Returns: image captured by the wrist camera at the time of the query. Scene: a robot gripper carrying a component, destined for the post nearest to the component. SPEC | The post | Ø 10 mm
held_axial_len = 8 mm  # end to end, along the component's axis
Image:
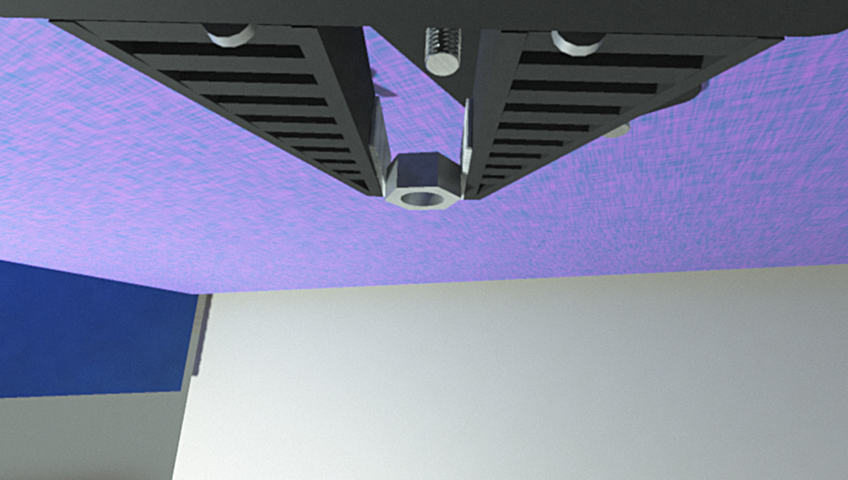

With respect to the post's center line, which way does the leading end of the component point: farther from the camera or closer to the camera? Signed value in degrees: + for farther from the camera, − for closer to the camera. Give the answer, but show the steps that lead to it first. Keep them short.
If it were straight, the component would be seen about 64° from end-on
It's seen about 66° from end-on
Its rear end leans 66 - 64 = 2° farther from the camera, so its leading end points closer to the camera
Answer: -2
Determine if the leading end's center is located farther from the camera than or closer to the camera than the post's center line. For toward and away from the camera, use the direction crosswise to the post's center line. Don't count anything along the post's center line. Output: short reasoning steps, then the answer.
Leading end at x=423, y=166, post at x=442, y=64
Gap along the axis ≈ 35.2 mm
Pushed straight on, it lands at x=429, y=45
Its miss has a component of 18.9 px closer to the camera
Scale that way ≈ 2.6 px/mm
Offset = 18.9 / 2.6 = 7.3 mm
Answer: closer
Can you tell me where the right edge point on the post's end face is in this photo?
x=459, y=65
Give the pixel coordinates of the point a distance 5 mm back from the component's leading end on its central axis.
x=422, y=185
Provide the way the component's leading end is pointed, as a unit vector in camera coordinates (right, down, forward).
[0.02, -0.98, 0.22]
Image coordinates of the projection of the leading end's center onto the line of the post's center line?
x=437, y=179
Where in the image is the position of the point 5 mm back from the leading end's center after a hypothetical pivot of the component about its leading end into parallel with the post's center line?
x=422, y=185
